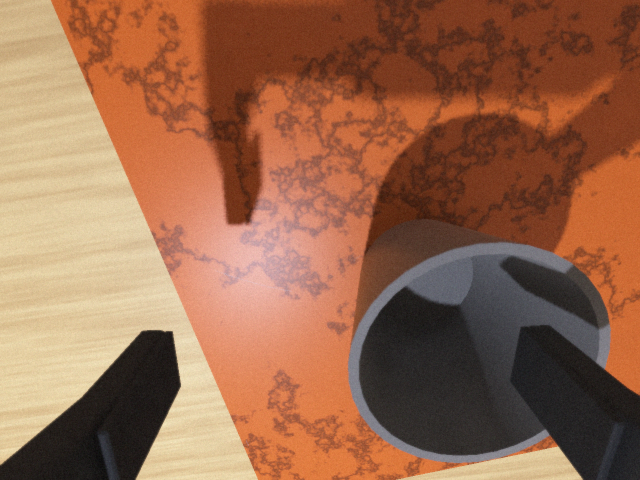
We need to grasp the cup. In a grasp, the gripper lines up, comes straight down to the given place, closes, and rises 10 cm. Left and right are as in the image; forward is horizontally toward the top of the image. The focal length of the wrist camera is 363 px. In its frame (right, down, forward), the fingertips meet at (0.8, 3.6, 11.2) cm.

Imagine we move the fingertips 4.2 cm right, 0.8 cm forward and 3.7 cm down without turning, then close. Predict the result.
It's held firmly, and lifts cleanly.

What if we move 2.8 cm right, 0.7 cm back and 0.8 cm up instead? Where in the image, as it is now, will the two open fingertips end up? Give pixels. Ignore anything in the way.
(267, 394) and (617, 389)

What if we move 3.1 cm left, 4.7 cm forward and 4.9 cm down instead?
(127, 178) and (393, 176)

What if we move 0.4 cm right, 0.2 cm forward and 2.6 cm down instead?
(212, 309) and (490, 306)

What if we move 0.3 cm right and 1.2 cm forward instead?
(184, 323) and (532, 319)

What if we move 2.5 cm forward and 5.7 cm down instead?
(216, 225) and (456, 223)

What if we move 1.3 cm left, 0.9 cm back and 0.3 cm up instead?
(136, 388) and (473, 383)
